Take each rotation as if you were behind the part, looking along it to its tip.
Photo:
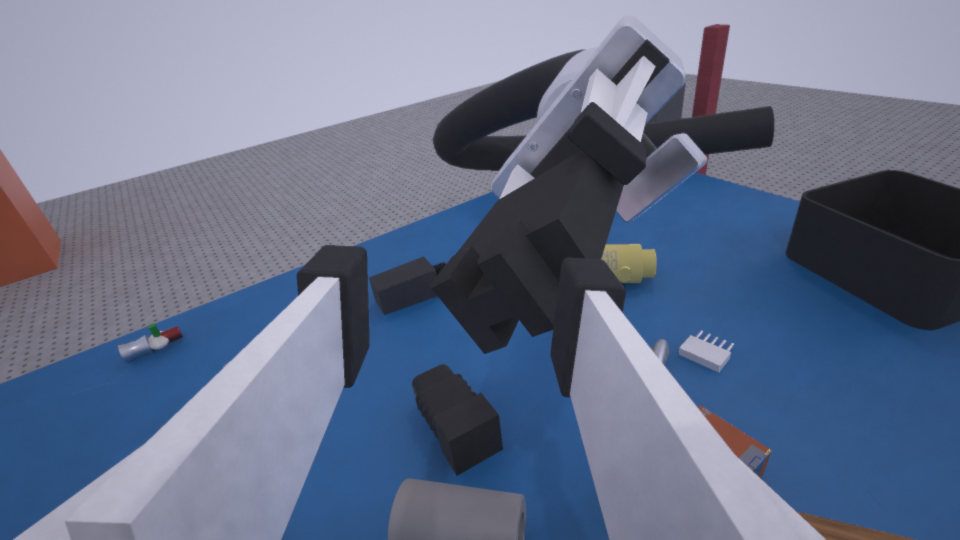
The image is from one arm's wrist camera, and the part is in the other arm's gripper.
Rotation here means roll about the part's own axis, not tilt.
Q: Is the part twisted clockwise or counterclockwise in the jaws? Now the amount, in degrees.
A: Counterclockwise, 16°

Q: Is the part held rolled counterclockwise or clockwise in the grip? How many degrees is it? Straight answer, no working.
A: Counterclockwise, 16°
